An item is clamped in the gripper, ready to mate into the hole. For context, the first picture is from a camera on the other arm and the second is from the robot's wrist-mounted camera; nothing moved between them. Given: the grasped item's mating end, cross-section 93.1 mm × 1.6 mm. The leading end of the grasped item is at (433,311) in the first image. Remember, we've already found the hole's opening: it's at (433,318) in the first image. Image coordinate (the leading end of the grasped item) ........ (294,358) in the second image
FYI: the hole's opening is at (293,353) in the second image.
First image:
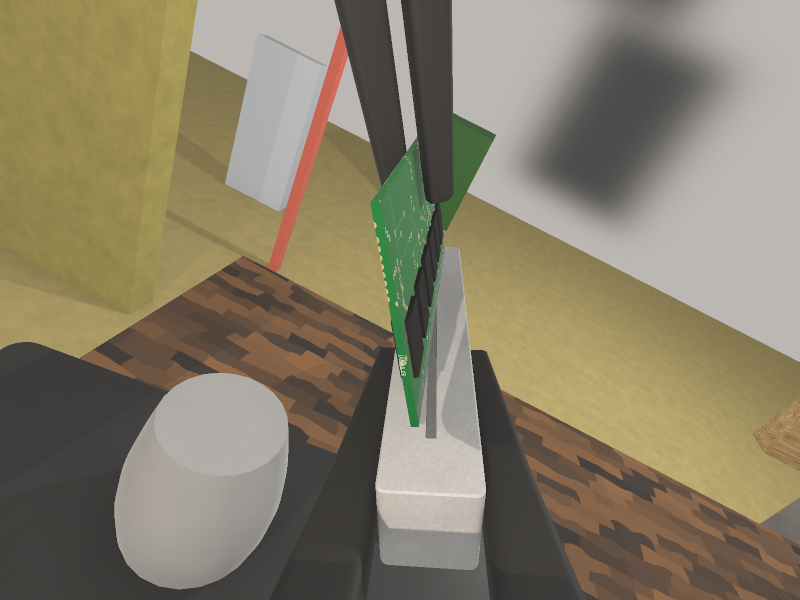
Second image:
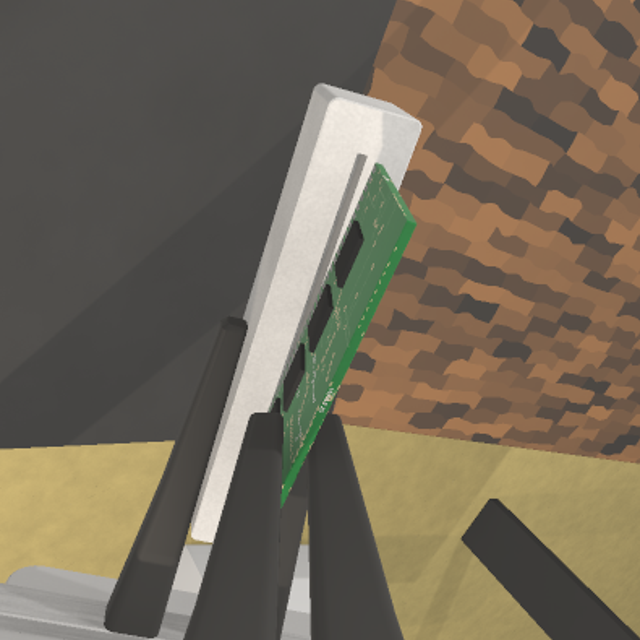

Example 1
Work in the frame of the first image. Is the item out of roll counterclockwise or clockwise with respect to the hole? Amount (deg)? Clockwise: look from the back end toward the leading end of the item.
clockwise, 3.9°

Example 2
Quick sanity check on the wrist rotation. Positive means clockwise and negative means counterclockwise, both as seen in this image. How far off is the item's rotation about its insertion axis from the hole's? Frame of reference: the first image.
3.9°

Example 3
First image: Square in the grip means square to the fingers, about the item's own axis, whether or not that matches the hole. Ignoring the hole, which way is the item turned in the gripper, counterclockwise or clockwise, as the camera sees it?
It's turned clockwise in the gripper.

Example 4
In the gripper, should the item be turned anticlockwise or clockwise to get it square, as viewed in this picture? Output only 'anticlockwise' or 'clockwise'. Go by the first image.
anticlockwise
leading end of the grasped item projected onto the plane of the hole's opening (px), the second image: (292,353)
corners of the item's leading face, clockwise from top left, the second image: (370,173), (377,175), (233,506), (227,504)
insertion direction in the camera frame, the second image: [-0.03, -0.45, 0.89]
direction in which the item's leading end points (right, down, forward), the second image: [0.09, -0.41, 0.91]
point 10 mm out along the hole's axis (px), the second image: (298,374)
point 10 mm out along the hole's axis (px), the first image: (433,287)

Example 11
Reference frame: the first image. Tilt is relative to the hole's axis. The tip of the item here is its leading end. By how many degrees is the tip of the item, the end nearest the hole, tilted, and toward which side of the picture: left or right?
7.3° to the right

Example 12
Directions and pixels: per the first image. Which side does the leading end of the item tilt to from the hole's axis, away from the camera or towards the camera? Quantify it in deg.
towards, 0.6°

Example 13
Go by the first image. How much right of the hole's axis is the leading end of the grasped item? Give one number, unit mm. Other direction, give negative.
0
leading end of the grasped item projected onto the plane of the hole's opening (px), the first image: (433,318)
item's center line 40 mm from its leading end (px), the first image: (415,171)
